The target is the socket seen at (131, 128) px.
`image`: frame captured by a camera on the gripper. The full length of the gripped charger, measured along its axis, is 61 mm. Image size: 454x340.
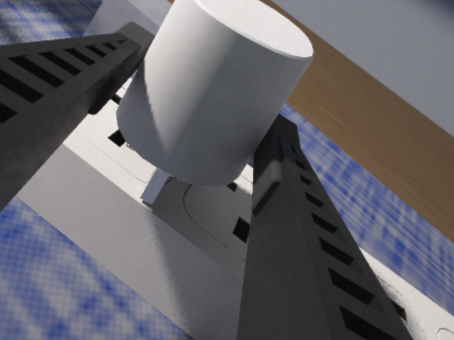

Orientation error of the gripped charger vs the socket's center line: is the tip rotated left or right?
Right

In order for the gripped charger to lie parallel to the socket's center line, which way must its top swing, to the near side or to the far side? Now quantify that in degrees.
Far side, 1 degree

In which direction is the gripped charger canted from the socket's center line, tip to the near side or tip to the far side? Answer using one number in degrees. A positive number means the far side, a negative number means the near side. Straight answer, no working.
1

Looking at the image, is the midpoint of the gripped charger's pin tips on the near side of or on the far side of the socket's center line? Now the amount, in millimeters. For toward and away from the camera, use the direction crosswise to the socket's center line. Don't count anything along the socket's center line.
Near side, 16.9 mm

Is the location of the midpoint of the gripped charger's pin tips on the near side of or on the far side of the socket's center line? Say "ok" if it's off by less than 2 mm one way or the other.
Near side

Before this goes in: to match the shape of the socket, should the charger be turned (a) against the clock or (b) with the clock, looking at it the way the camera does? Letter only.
b

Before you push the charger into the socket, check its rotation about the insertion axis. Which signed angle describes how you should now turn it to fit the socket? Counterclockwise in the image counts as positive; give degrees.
-10°
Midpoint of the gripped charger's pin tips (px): [155, 178]
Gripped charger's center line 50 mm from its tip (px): [233, 45]
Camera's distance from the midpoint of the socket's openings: 16.6 cm
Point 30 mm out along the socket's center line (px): [175, 59]
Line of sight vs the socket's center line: 58 degrees

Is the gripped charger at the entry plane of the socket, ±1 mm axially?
Yes
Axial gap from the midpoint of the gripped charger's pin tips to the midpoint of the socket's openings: 0.8 mm
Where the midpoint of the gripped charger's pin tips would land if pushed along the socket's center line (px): [154, 180]
